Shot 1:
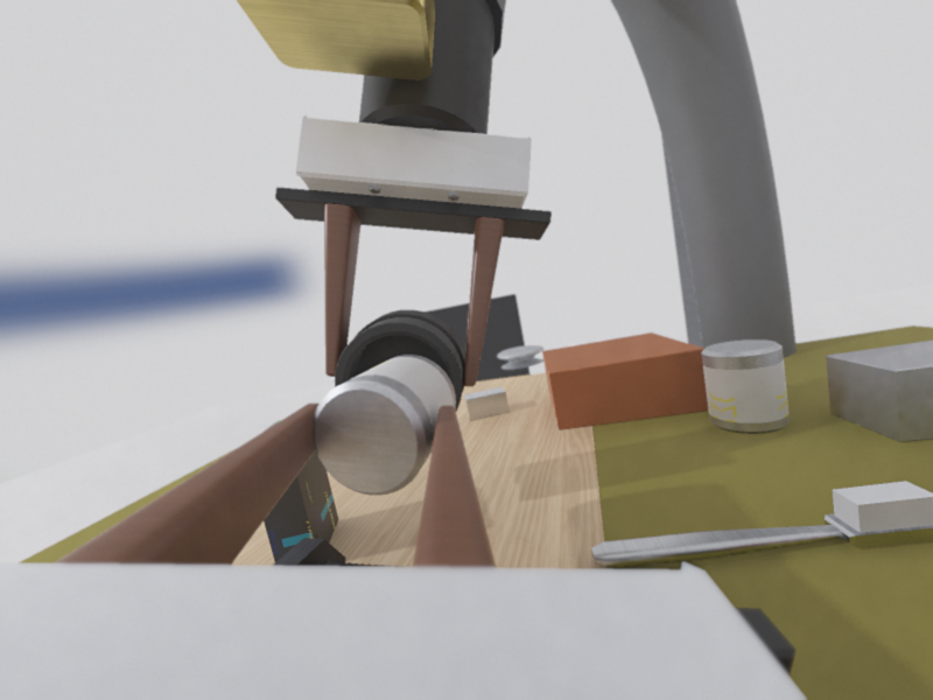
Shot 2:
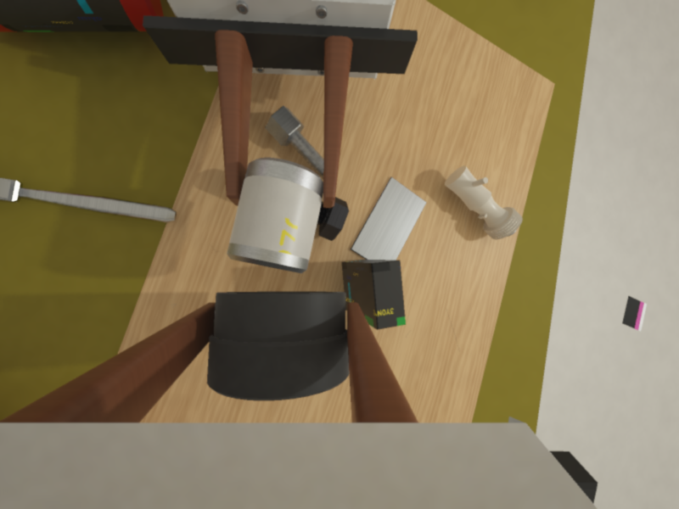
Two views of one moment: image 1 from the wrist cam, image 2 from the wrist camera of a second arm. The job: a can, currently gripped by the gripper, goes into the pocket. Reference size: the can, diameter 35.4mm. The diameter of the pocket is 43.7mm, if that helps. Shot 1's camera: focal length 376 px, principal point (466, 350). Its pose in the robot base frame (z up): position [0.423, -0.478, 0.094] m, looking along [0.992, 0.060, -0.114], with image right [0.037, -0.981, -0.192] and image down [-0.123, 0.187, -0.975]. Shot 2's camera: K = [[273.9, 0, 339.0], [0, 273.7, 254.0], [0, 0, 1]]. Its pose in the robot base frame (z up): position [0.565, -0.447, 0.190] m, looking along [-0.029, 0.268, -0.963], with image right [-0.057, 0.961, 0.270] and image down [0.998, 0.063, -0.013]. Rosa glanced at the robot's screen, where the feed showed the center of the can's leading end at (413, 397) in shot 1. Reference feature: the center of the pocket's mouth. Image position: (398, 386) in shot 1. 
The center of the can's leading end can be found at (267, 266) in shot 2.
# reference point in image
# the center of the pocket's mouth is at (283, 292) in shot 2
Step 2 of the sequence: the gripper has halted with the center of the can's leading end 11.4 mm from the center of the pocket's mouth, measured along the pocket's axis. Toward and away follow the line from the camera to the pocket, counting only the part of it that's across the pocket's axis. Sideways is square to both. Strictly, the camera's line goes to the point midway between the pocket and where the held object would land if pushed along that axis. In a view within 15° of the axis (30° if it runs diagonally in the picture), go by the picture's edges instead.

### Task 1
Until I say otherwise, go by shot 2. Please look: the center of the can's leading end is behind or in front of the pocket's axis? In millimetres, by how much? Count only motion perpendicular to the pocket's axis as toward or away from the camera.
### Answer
Behind, 2 mm
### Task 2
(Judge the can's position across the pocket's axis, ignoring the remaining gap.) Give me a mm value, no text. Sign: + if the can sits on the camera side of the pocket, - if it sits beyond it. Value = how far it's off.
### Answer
-2
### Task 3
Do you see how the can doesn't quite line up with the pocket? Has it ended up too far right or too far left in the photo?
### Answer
It's ended up too far left.
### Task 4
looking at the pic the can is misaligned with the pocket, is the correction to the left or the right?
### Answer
to the right
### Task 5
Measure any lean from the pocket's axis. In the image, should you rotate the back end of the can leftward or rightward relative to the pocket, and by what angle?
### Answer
Leftward, 11°
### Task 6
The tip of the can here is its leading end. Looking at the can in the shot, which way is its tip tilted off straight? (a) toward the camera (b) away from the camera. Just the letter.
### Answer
b
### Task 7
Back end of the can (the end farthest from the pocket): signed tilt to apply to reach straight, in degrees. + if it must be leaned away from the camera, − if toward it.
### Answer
4°
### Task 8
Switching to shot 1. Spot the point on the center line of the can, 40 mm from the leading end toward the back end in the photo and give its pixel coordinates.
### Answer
(370, 436)
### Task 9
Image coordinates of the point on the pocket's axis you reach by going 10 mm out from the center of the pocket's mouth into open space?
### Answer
(394, 393)
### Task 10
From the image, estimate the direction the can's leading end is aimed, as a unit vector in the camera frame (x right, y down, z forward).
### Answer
[0.18, -0.17, 0.97]
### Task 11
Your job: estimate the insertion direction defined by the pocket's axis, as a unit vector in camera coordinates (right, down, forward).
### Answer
[-0.01, -0.22, 0.98]
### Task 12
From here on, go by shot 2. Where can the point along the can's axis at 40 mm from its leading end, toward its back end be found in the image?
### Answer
(286, 181)
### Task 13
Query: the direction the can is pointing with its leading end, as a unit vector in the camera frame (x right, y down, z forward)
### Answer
[-0.20, 0.98, -0.09]
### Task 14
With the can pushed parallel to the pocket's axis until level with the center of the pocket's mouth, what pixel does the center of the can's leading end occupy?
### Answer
(266, 292)
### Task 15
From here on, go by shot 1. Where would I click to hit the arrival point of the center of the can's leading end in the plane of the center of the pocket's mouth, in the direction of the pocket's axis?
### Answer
(416, 388)
